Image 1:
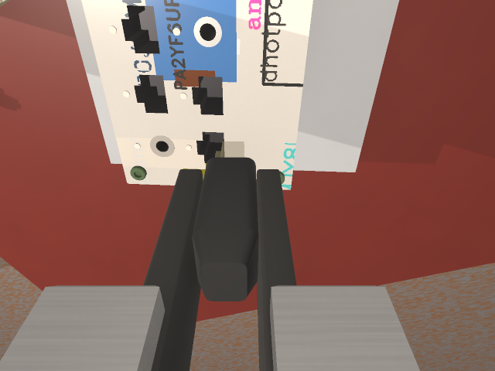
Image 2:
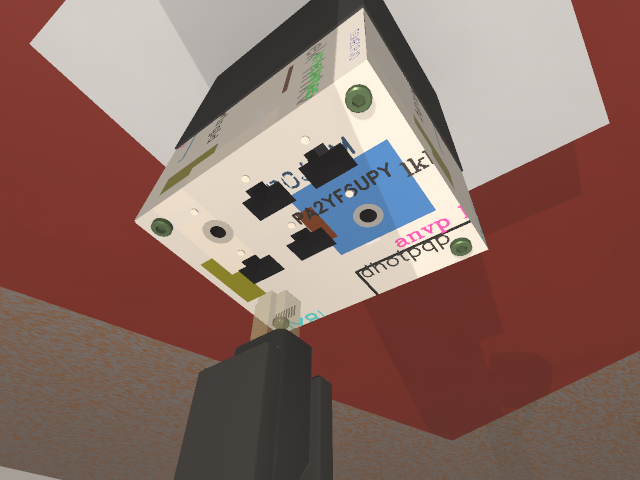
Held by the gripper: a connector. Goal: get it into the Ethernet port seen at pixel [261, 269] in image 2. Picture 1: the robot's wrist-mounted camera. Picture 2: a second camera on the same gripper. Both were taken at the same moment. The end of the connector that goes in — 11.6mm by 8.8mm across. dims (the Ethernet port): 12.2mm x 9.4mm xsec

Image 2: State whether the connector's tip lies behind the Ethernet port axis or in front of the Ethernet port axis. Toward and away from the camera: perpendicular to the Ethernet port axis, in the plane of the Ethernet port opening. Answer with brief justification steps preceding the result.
Image 2: tip at [278, 302], Ethernet port at [261, 269]
Image 1: tip at [233, 157], Ethernet port at [213, 148]
Let g be the gap along the axis, d the offset away from image 2's camera, and s the offset to the right in image 2
s ≈ 6.5 mm
In image 2 it looks 8.3 mm out along the axis: 0.74 g + 0.67 d - 0.02 s = 8.3
In image 1 it looks 6.8 mm across the axis (right is positive): 0.83 d + 0.55 s = 6.8
Solving: g = 7.9 mm, d = 3.9 mm
Final answer: Behind
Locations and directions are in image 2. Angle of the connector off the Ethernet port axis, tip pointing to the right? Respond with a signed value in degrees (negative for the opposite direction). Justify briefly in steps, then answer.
Tip at [278, 302]
10 mm back along its center line: [275, 332]
If it were straight, that would be at [273, 331]
The difference has a component of 1.8 px to the right
At about 3.71 px/mm, that's 1.8 / 3.71 = 0.5 mm
Its tail end leans asin(0.5 / 10) = 3° that way, so its tip points to the left
Final answer: -3
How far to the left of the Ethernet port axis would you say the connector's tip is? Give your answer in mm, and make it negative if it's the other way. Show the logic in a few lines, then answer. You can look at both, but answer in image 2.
Tip at [278, 302], Ethernet port at [261, 269]
Gap along the axis ≈ 7.9 mm
Pushed straight in, it lands at [281, 282]
Its miss has a component of 22.0 px to the right
Scale that way ≈ 3.38 px/mm
Offset = 22.0 / 3.38 = 6.5 mm
Final answer: -6.5
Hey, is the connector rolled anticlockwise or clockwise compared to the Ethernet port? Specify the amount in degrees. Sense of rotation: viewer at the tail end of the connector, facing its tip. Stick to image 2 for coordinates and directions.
1° anticlockwise
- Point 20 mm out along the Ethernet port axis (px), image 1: [205, 182]
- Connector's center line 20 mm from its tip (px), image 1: [231, 194]
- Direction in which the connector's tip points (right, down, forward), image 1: [0.00, -0.57, 0.82]
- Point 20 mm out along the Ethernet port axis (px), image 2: [249, 325]
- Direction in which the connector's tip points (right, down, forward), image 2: [0.01, -0.69, 0.73]
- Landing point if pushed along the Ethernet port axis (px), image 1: [235, 145]
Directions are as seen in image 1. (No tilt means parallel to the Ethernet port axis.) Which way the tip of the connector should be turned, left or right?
It should be turned to the right.
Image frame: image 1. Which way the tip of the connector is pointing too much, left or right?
It points too much to the left.
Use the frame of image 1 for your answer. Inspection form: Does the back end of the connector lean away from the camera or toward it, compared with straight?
The back end leans 2° toward the camera.
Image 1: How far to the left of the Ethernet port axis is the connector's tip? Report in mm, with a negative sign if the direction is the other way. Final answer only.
-7.0
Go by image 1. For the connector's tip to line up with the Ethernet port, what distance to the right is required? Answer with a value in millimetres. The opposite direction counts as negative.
-7.0
